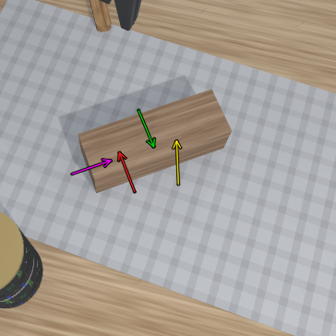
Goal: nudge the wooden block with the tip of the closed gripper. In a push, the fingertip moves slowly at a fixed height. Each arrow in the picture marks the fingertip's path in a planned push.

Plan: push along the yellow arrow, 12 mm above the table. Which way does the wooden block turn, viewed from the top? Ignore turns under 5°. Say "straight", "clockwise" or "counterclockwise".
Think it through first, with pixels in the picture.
The push goes from [178, 184] to [176, 140].
In the picture, it goes mostly up.
The center of mass is at [153, 141].
The push's line passes right of the center of mass.
Pushing up, right of the center of mass, turns it counterclockwise.
Answer: counterclockwise
